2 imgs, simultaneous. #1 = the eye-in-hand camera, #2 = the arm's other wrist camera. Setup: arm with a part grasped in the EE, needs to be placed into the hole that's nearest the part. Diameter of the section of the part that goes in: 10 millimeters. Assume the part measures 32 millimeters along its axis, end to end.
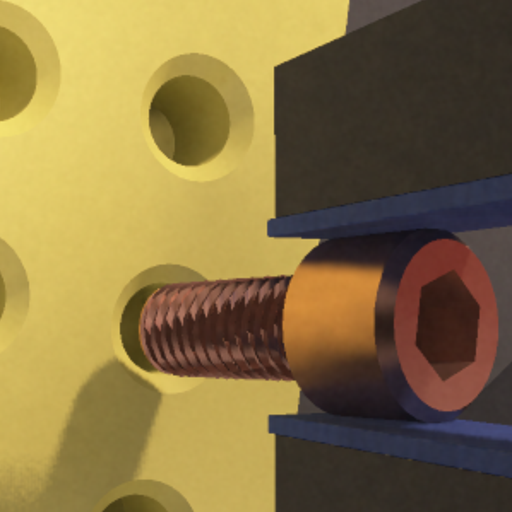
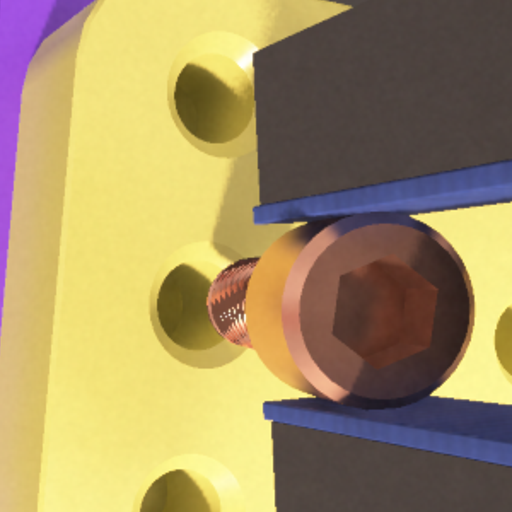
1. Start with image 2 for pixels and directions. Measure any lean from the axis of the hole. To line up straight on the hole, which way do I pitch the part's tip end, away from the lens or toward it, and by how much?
Toward the lens, 14°

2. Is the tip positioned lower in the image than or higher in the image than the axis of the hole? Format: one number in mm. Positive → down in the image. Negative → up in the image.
-0.2

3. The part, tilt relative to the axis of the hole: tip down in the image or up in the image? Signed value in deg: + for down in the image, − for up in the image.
-1

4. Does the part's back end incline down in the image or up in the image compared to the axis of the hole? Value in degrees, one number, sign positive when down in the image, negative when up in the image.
1

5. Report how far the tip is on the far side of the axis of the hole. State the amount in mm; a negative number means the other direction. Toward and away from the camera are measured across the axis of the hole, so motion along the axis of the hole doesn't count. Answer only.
2.4
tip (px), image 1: (172, 329)
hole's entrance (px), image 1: (170, 328)
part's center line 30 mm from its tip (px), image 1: (428, 325)
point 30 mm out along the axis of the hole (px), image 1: (344, 329)
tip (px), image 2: (249, 302)
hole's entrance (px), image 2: (206, 305)
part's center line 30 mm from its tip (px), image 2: (374, 310)
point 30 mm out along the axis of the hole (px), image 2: (388, 303)
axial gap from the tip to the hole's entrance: 5.0 mm
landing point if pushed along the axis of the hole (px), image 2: (225, 303)
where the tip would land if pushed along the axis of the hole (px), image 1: (150, 329)
